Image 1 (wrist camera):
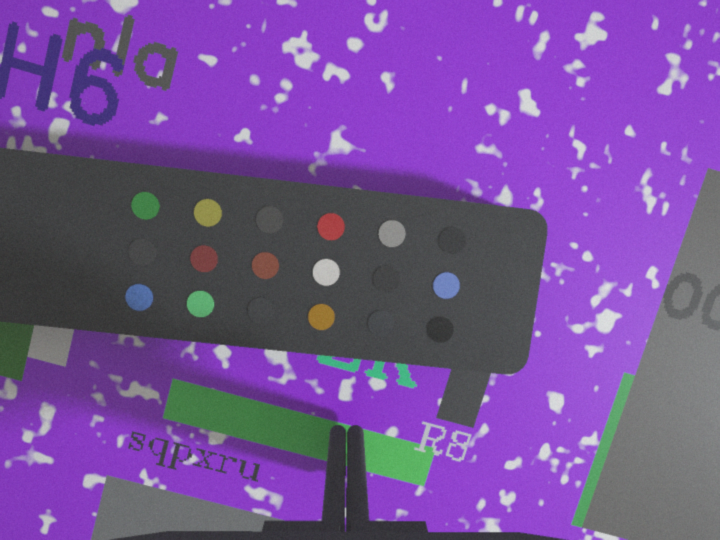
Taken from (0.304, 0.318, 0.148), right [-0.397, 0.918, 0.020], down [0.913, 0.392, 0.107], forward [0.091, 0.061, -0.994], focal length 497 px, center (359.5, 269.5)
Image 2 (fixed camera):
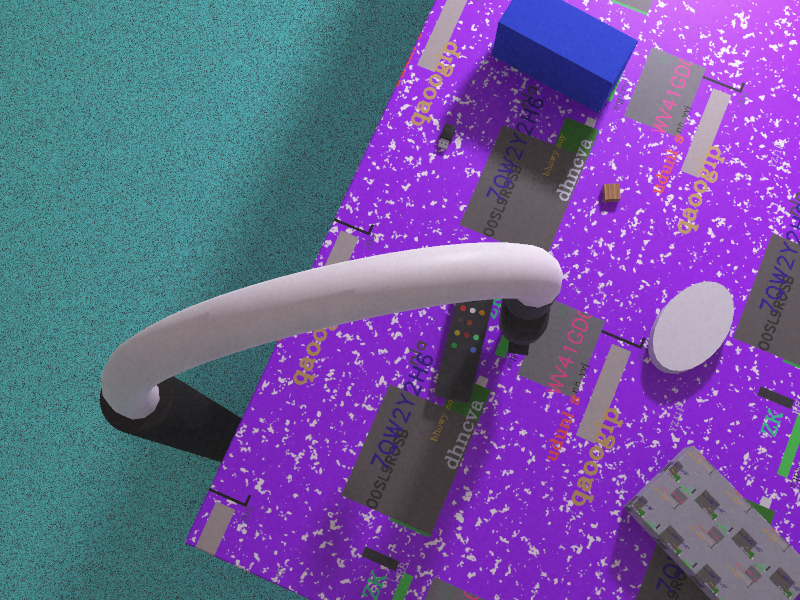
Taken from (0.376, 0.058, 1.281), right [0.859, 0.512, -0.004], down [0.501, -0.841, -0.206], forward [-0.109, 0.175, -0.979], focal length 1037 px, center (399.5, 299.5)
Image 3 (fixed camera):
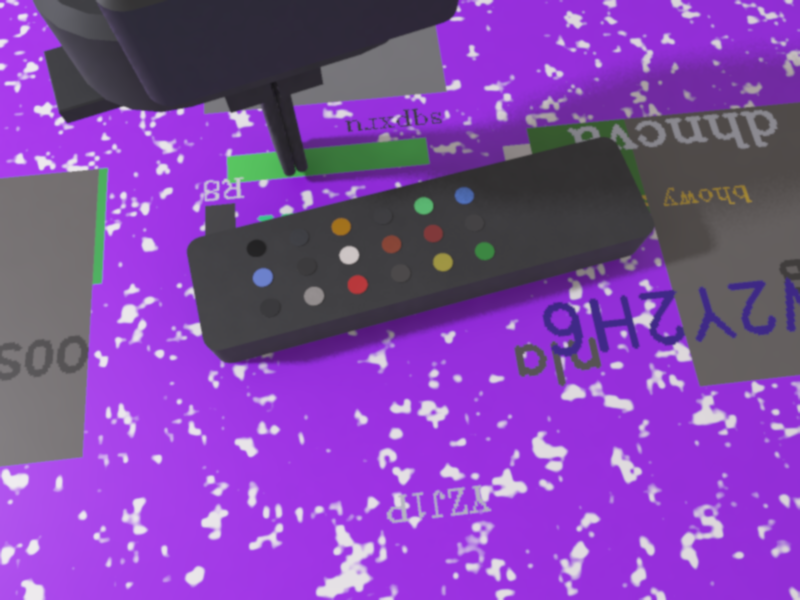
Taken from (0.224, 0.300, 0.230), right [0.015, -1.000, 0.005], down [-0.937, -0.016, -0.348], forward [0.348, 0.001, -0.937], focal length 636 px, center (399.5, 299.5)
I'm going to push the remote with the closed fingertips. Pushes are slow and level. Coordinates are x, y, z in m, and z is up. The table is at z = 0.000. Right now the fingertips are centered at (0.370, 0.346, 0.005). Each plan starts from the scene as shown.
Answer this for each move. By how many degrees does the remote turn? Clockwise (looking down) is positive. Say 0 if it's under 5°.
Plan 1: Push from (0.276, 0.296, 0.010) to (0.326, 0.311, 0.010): 22
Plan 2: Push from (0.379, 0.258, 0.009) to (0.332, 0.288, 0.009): 14
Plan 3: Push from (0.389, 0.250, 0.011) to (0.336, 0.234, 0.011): 23
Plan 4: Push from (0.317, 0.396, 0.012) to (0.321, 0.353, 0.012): 0
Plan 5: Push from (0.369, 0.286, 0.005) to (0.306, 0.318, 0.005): -18
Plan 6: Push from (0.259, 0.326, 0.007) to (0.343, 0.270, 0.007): -7
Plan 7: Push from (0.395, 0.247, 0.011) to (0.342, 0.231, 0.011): 19
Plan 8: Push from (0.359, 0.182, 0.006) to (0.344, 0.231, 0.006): 0
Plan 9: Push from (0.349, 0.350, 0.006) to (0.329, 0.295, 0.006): -13
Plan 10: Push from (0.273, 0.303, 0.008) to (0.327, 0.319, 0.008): 24
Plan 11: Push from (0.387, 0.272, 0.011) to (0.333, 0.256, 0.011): 22
